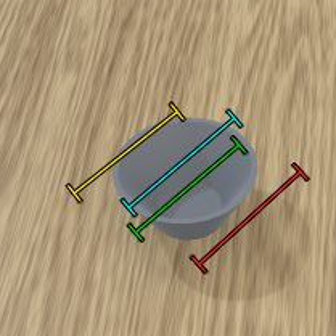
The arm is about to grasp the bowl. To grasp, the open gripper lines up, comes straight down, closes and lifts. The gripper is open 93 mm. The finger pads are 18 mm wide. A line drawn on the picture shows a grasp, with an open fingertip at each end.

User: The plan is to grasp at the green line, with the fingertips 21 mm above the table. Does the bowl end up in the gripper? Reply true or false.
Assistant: true
